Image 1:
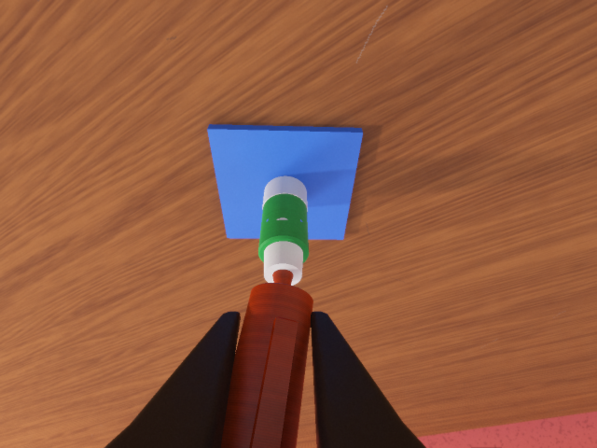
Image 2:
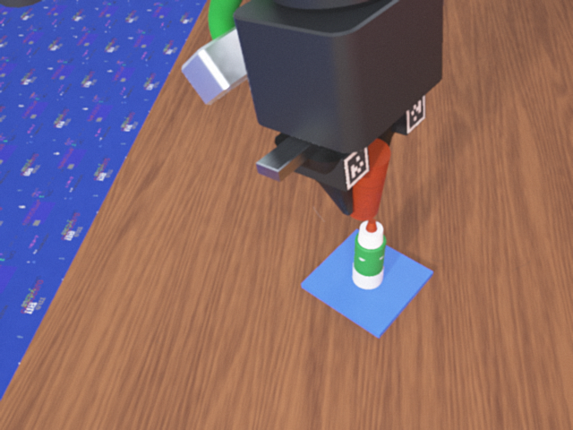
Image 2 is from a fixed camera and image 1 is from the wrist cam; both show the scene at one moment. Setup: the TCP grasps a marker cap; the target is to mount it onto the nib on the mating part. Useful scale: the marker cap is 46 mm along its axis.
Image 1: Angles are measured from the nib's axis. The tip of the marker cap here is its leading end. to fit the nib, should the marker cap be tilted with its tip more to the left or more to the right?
left

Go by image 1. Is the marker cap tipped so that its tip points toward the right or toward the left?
Its tip points toward the right.

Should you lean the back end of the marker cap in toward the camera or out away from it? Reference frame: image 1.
toward

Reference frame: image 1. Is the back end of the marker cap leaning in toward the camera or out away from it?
away

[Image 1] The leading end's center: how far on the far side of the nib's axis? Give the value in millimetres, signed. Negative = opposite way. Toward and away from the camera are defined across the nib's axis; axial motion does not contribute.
-6.5

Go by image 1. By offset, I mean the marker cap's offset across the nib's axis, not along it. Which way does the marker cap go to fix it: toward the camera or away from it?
Away from the camera, 6.5 mm.
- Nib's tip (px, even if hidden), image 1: (282,291)
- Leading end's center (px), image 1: (282,296)
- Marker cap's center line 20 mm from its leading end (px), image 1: (267,378)
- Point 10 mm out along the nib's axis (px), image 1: (281,322)
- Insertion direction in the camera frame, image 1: [-0.01, -0.69, 0.73]
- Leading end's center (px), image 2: (362,206)
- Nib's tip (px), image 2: (372,221)
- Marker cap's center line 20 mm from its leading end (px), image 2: (366,184)
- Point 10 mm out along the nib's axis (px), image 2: (373,207)
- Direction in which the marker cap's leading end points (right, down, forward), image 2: [0.02, 0.52, 0.85]
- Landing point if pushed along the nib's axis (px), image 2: (361,215)
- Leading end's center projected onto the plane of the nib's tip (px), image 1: (282,277)

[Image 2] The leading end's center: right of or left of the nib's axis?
Left

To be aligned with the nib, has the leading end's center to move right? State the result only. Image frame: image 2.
Yes

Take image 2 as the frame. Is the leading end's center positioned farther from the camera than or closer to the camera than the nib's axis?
Farther

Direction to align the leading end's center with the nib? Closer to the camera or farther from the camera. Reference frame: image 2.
Closer
